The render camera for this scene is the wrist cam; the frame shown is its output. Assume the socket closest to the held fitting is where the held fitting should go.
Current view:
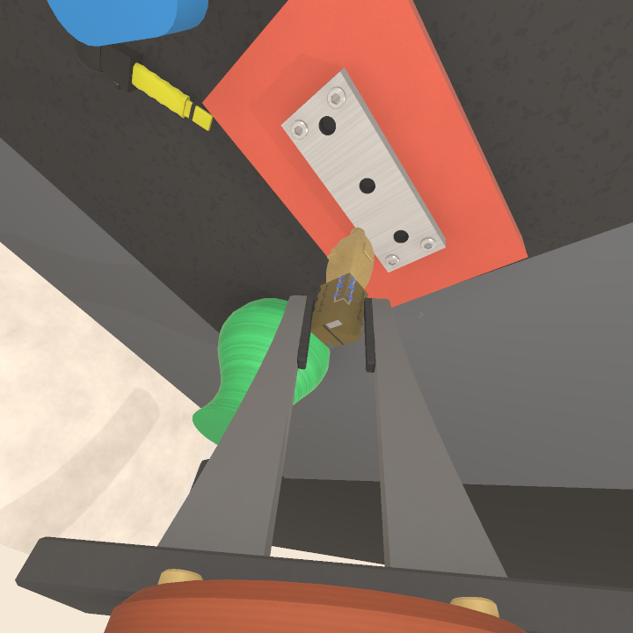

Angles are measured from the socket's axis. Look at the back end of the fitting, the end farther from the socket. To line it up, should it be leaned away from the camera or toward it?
Toward it
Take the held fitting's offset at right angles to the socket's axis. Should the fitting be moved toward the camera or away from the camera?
toward the camera
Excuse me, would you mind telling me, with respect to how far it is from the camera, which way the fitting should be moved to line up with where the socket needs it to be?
Nearer the camera
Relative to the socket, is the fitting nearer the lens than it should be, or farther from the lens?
Farther
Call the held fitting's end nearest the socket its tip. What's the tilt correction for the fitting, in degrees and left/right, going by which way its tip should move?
2.6° right
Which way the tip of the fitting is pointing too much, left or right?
It points too much to the left.
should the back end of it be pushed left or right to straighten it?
left
